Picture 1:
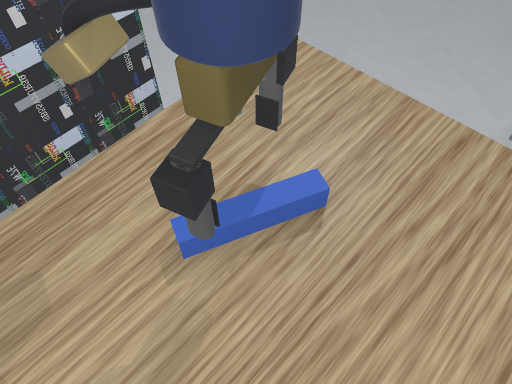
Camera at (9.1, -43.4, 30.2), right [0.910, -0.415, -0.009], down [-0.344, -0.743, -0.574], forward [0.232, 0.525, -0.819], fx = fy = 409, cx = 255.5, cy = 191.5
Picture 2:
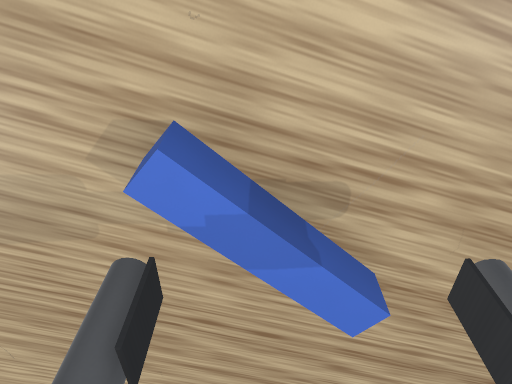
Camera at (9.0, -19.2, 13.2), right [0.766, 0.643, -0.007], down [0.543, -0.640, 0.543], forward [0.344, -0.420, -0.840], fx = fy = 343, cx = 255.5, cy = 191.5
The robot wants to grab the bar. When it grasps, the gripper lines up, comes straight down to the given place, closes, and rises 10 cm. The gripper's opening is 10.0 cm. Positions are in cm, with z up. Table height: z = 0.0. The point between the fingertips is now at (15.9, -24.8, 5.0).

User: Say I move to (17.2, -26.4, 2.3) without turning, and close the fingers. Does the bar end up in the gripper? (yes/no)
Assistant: yes

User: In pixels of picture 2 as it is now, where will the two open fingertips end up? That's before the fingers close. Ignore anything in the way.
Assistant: (181, 262) and (410, 263)
